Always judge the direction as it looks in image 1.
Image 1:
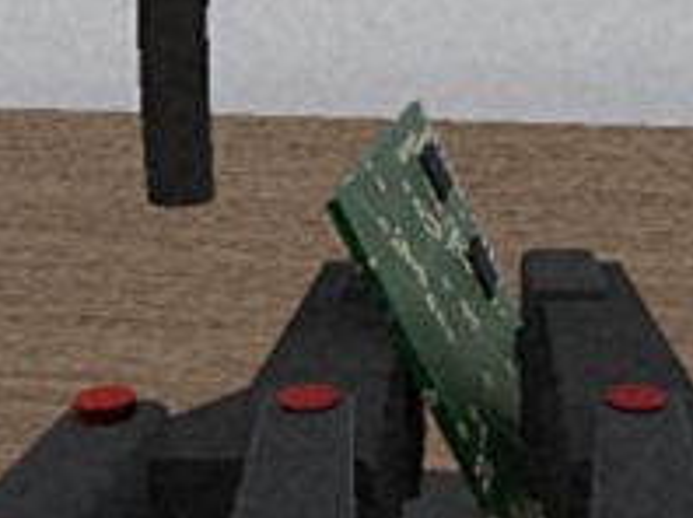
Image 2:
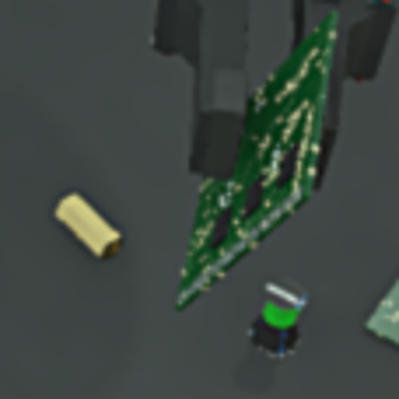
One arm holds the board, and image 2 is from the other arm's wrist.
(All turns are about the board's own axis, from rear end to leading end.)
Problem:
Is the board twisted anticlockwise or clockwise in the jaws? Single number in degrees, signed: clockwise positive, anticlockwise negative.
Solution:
-25.3
